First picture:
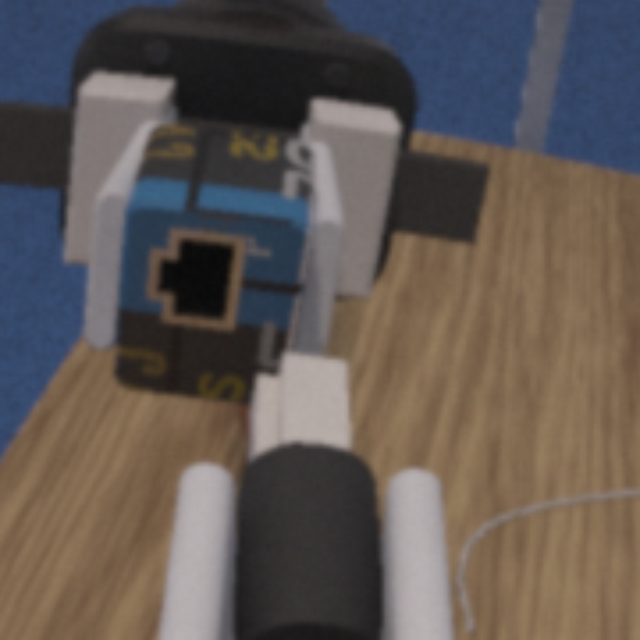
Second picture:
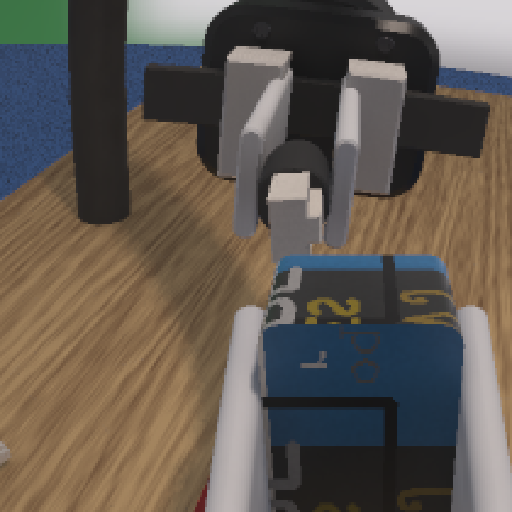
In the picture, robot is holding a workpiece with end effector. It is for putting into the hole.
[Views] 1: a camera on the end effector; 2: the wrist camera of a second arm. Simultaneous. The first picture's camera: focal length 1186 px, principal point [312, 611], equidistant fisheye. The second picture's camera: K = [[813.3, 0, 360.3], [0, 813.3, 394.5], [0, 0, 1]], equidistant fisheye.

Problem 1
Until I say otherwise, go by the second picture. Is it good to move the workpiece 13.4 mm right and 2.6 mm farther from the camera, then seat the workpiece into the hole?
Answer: Yes. It's already straight, so go ahead.
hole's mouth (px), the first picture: [202, 280]
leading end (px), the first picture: [305, 397]
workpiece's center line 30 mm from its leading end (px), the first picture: [308, 605]
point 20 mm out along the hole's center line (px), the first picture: [187, 376]
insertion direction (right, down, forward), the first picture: [0.02, -0.76, 0.65]
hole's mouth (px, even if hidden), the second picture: [368, 322]
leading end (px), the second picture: [289, 231]
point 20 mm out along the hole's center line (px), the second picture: [367, 267]
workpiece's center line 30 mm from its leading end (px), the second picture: [296, 178]
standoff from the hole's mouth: 26.2 mm
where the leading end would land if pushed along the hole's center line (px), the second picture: [274, 296]
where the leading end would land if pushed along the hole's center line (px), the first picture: [310, 267]
